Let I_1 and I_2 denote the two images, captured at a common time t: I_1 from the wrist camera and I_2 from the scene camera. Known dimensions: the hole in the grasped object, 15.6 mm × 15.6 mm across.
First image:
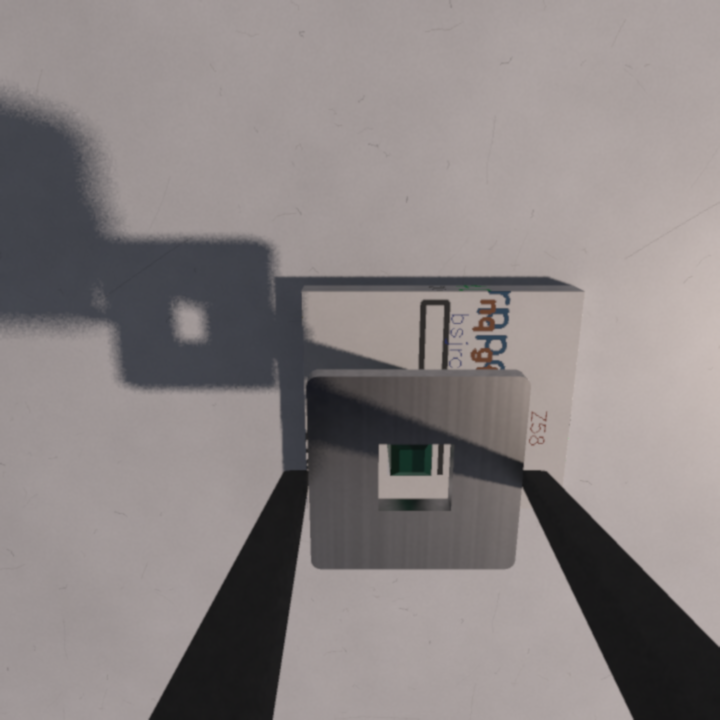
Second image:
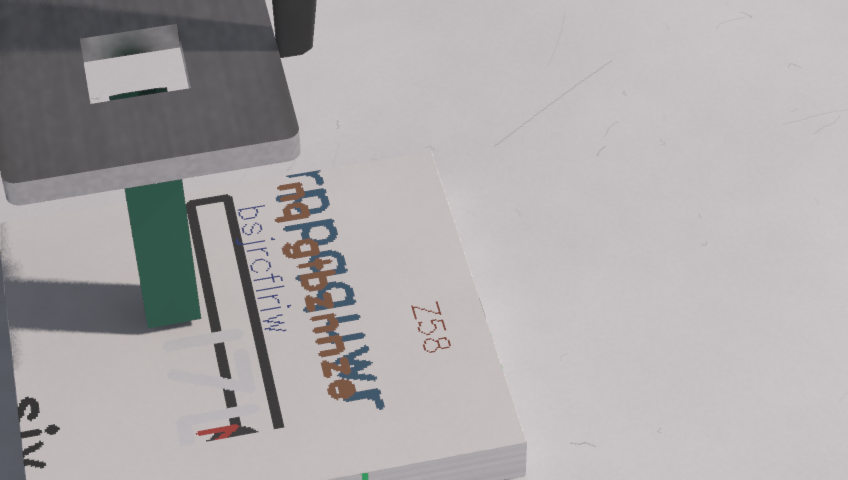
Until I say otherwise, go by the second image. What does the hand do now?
It's lined up and straight, so push it straight on.
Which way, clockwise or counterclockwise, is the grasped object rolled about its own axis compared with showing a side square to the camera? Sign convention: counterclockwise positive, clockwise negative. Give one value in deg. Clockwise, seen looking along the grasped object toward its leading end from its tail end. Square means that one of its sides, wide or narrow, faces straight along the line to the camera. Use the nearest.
1
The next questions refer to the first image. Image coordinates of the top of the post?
(412, 461)
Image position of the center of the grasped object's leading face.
(413, 467)
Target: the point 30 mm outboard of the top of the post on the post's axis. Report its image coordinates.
(426, 539)
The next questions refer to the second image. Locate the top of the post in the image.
(140, 102)
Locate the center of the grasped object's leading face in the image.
(138, 86)
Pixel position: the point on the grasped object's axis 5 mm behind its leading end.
(134, 63)
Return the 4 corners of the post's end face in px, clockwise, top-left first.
(120, 93), (155, 88), (160, 111), (124, 116)
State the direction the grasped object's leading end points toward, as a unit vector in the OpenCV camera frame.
[0.01, 0.69, 0.73]
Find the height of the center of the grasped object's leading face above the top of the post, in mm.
3 mm
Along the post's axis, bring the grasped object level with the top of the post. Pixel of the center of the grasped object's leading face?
(140, 101)
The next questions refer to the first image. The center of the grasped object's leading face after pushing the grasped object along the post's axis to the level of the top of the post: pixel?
(412, 460)
